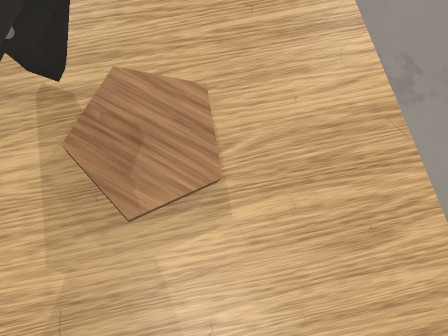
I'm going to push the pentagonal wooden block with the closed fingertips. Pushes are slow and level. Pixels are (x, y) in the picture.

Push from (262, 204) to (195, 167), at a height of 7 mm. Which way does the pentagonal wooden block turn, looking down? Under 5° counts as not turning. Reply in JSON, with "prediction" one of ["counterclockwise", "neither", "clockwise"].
{"prediction": "neither"}
